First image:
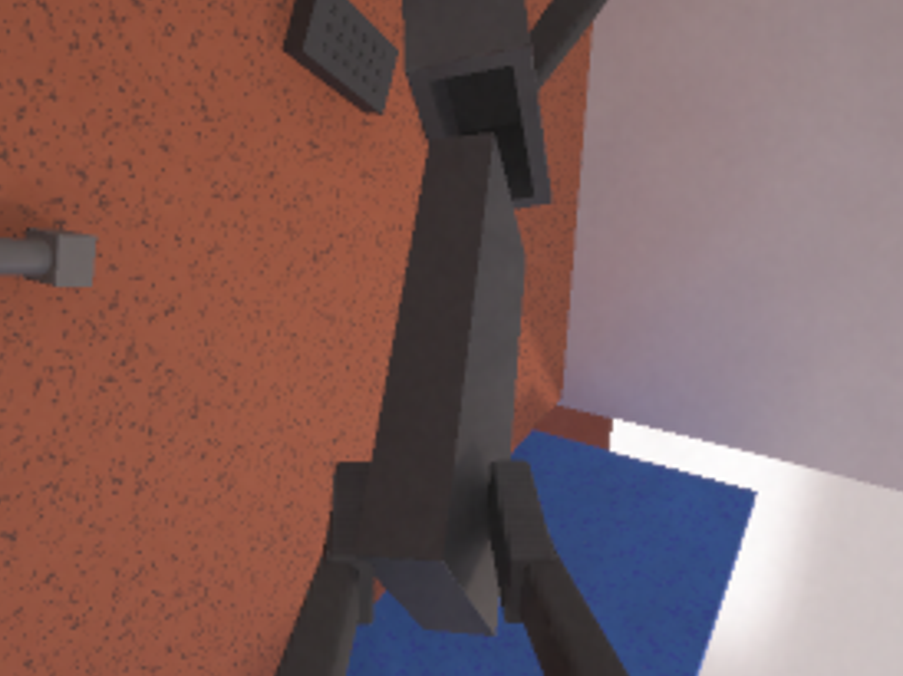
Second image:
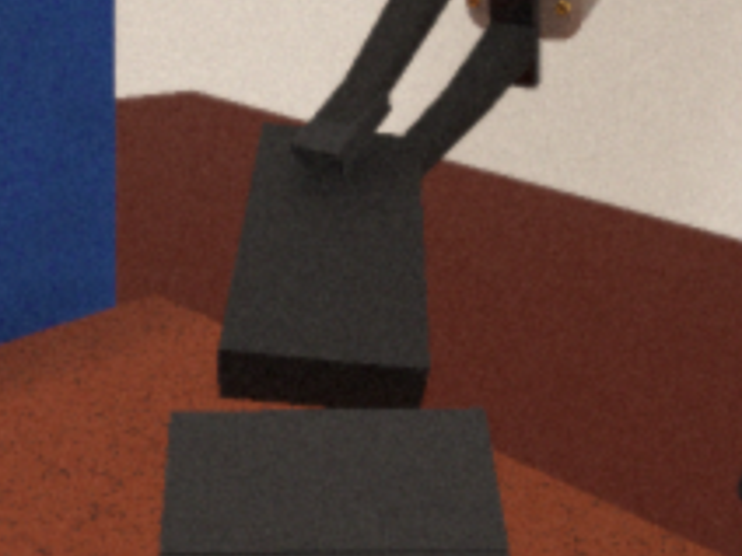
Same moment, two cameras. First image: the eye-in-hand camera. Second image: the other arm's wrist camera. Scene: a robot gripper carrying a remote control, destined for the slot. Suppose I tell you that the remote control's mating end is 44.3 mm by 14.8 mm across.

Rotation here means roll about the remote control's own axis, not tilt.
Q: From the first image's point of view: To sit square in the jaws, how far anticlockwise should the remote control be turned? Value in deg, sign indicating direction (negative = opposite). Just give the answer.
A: -17

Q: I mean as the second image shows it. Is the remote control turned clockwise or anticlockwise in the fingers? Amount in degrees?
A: Clockwise, 17°

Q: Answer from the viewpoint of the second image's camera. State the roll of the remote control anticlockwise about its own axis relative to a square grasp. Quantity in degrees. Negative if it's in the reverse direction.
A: -17

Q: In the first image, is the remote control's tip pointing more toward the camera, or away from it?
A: Away

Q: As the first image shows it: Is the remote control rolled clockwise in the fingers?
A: No
